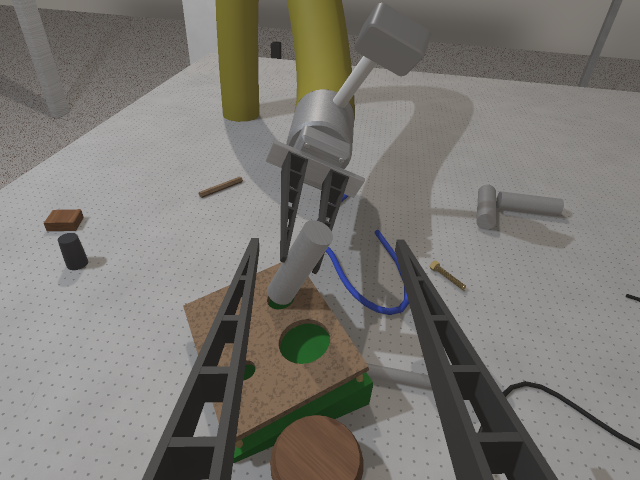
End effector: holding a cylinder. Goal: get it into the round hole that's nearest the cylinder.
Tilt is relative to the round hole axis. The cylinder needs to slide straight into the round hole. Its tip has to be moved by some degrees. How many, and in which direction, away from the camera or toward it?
15 degrees, toward the camera.
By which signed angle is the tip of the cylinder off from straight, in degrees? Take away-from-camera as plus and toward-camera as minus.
+15°
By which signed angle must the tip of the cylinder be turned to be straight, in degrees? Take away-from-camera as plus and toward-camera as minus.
-15°
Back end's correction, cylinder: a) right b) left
b
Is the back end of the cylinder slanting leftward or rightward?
It slants rightward.
